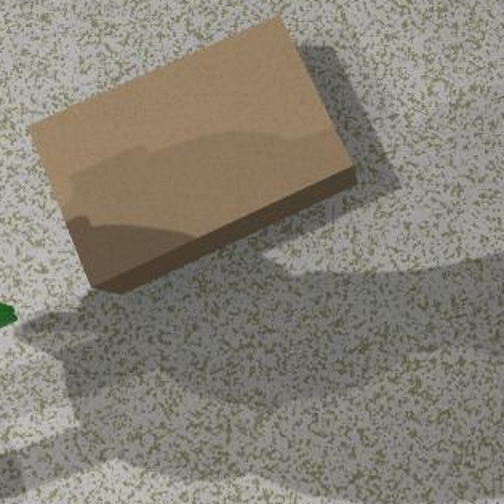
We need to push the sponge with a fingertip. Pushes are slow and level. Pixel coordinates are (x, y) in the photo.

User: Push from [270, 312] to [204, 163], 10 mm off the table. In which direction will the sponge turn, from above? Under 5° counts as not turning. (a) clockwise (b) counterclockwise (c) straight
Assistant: c

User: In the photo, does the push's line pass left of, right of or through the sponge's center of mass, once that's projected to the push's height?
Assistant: Through it

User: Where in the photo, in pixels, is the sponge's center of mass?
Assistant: [199, 156]

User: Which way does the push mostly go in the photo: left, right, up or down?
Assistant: up
